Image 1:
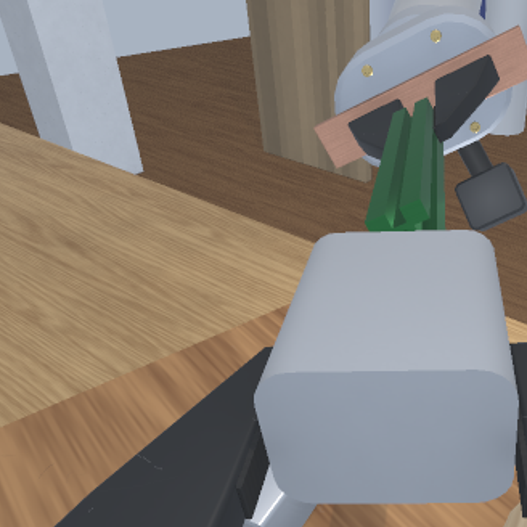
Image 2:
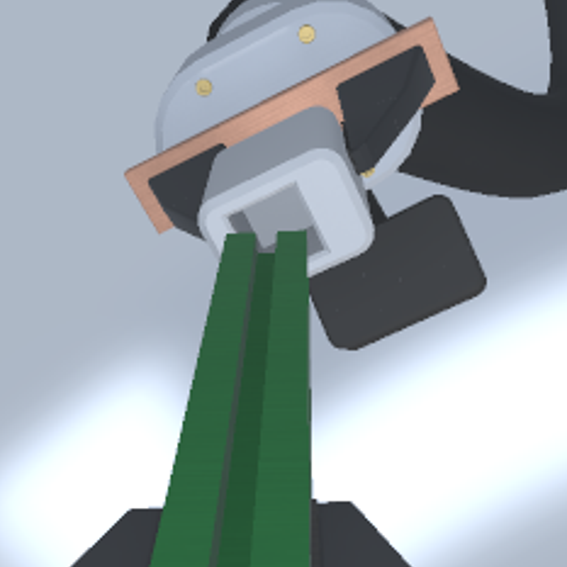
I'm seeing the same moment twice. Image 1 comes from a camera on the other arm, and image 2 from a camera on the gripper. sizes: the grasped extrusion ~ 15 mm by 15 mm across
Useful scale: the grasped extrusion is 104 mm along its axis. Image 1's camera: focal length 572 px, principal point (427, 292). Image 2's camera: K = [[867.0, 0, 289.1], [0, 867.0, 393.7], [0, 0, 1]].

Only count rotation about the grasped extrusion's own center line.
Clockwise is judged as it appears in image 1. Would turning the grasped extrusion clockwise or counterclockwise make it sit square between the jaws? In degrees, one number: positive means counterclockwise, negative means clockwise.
0.0
